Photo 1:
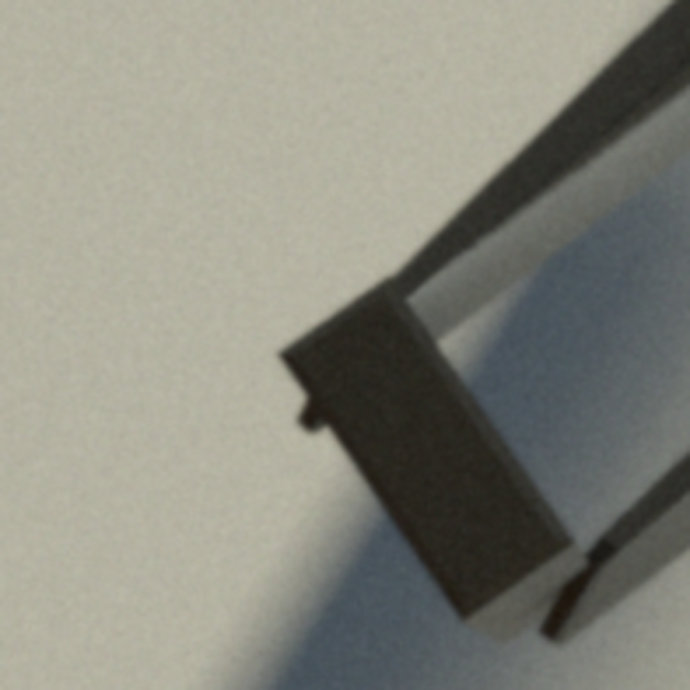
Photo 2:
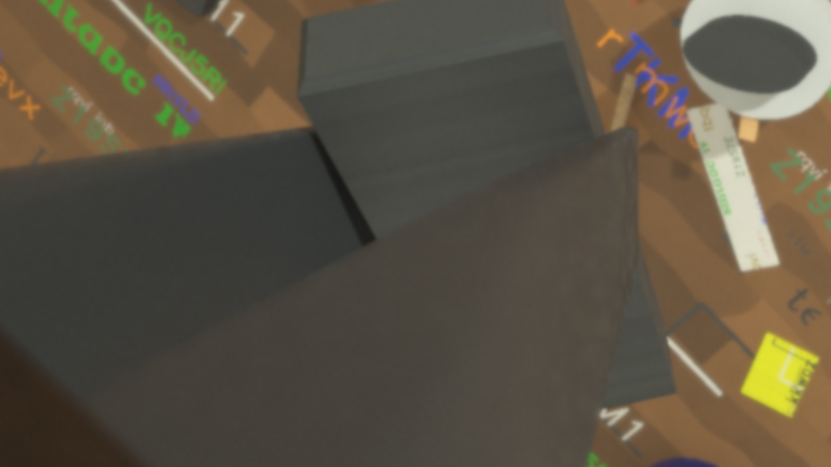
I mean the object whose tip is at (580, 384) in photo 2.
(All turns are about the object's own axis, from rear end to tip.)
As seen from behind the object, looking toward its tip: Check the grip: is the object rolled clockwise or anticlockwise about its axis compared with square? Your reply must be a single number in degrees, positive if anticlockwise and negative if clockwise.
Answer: 14.2
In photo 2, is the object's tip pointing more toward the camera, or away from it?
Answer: away
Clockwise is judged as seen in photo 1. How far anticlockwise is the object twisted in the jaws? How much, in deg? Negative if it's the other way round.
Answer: -14.2
